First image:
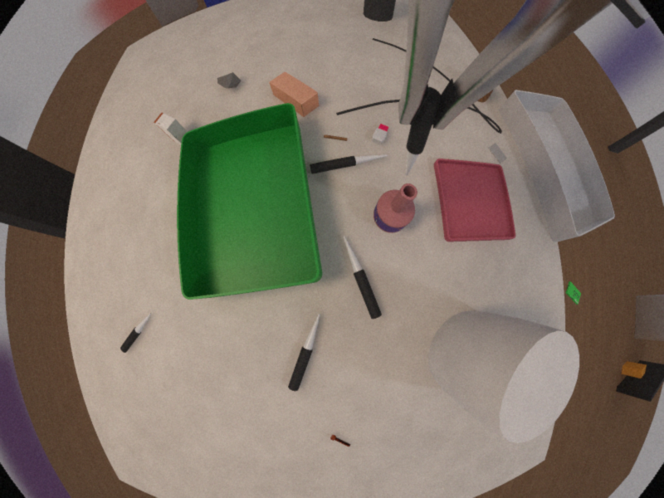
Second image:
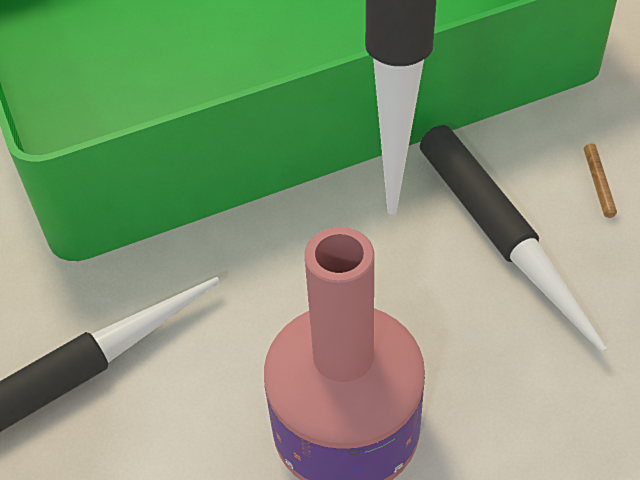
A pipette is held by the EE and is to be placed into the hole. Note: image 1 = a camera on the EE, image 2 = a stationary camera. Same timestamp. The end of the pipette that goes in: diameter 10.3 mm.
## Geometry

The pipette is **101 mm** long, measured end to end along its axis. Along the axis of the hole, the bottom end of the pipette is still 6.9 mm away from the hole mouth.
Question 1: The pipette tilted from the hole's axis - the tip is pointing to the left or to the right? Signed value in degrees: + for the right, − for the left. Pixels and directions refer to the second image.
-1
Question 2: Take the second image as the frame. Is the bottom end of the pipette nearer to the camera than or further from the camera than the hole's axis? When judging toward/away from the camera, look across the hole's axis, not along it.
further
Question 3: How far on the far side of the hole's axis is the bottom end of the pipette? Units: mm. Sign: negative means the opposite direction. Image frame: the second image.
6.5
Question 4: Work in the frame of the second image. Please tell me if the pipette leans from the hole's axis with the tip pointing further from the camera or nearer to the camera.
nearer
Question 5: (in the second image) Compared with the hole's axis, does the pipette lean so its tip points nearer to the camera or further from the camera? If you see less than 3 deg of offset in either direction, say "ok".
nearer
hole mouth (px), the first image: [409, 191]
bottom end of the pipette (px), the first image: [406, 174]
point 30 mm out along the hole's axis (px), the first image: [419, 177]
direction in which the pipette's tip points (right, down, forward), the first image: [0.13, 0.18, 0.97]
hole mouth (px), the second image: [339, 253]
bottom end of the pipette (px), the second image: [392, 211]
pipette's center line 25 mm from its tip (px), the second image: [395, 124]
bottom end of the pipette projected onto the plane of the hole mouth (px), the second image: [391, 230]
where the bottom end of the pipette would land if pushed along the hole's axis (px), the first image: [404, 177]
